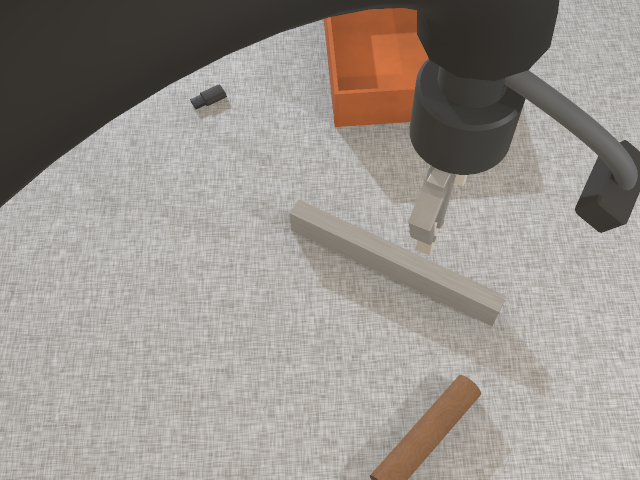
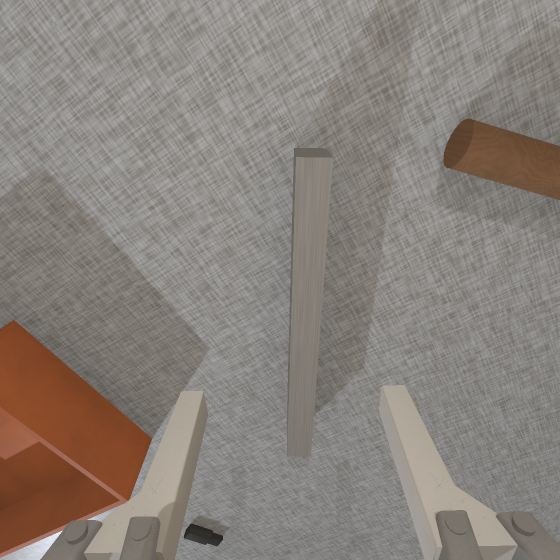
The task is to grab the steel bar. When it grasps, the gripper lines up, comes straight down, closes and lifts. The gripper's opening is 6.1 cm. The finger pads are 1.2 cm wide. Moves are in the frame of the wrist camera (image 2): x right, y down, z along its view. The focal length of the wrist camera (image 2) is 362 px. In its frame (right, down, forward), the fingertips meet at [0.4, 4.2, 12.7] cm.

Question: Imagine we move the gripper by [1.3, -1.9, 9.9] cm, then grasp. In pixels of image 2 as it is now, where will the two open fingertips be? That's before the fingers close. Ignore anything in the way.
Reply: [258, 319] and [356, 316]

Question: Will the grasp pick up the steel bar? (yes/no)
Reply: yes

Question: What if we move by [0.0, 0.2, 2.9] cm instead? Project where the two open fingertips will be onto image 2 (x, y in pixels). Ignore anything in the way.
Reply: [219, 385] and [360, 381]

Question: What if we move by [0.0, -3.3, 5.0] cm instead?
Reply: [226, 301] and [351, 297]

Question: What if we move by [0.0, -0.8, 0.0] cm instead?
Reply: [206, 379] and [380, 374]

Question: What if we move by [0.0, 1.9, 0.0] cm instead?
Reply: [206, 456] and [380, 452]

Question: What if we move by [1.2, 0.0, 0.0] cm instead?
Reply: [240, 403] and [414, 398]

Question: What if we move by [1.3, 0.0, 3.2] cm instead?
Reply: [249, 378] and [388, 374]

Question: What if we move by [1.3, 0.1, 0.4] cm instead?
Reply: [243, 401] and [411, 396]
